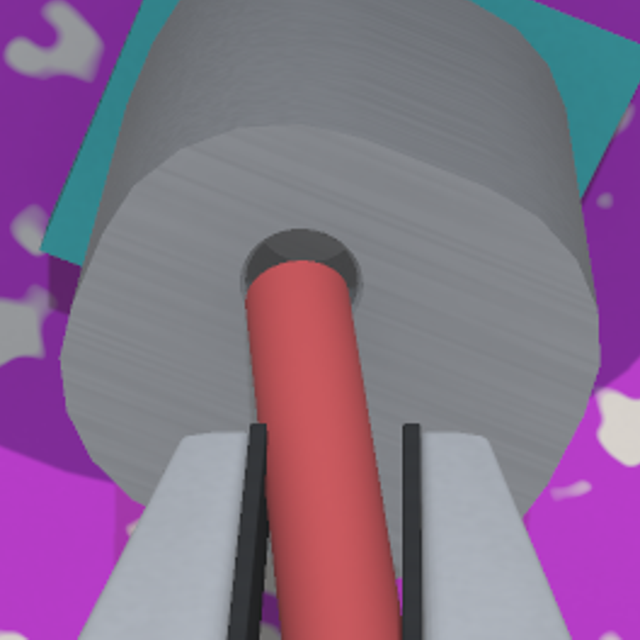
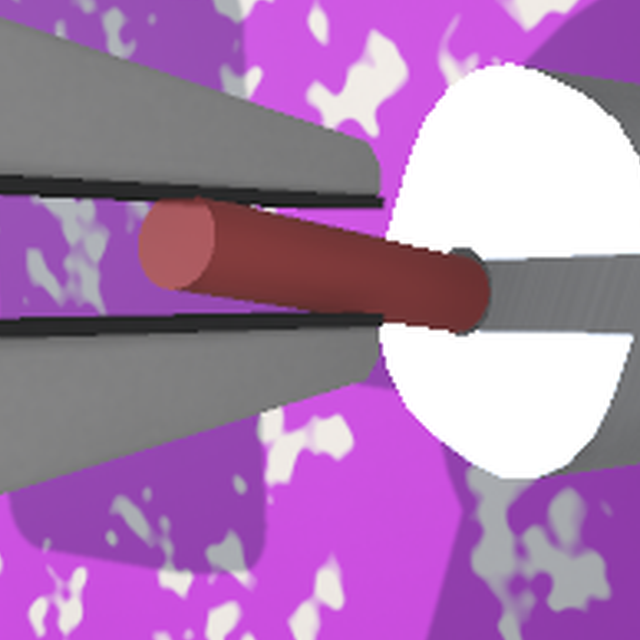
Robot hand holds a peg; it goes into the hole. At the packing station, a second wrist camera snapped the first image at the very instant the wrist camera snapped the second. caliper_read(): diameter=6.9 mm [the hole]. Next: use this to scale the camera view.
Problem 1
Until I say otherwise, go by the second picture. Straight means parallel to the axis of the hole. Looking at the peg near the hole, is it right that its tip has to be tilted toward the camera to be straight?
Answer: Yes

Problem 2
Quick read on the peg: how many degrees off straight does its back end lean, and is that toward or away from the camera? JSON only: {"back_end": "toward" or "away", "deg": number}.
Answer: {"back_end": "toward", "deg": 14}

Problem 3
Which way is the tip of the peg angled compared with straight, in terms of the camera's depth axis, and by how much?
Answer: Away from the camera, 14°

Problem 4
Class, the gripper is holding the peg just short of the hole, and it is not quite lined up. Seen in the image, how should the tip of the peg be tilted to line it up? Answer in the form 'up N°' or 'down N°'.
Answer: up 7°

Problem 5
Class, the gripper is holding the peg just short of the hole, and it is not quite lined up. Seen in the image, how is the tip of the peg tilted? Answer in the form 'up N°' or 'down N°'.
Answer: down 7°
